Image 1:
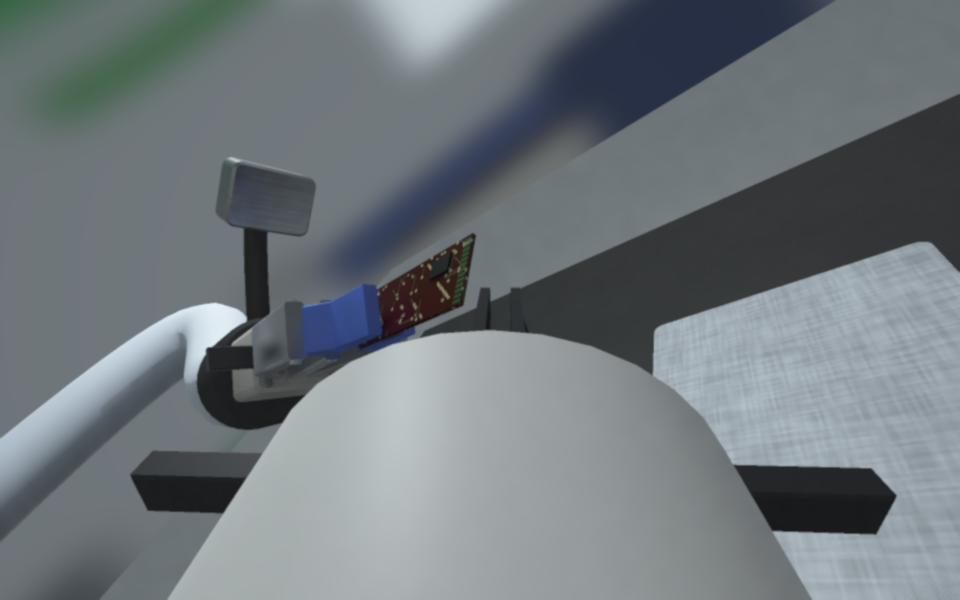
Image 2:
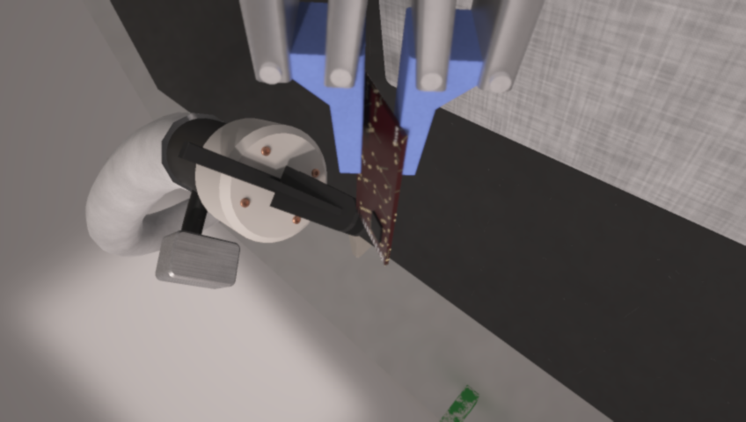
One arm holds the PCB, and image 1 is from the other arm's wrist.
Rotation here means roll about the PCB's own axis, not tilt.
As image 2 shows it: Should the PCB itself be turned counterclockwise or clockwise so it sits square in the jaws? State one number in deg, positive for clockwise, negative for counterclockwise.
23.9

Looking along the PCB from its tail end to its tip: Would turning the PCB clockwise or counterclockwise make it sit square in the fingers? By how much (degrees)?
clockwise, 23.9°

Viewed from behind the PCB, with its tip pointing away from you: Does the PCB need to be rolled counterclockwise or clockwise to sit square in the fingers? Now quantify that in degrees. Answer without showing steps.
clockwise, 23.9°
